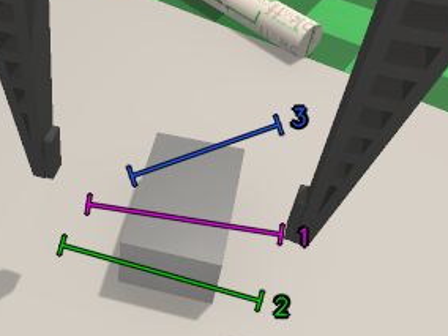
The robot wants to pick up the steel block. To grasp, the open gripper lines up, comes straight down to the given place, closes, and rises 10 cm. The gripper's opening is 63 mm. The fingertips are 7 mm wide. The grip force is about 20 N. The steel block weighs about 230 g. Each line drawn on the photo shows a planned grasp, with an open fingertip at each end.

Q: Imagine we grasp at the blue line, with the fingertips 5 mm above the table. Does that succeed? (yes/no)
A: no
